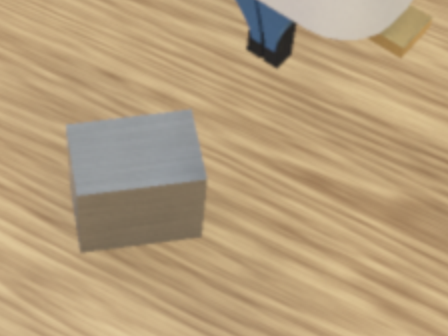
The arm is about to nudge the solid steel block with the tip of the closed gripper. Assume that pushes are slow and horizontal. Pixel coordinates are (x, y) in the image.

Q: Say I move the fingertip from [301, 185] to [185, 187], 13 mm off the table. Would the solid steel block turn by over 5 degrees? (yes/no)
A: no
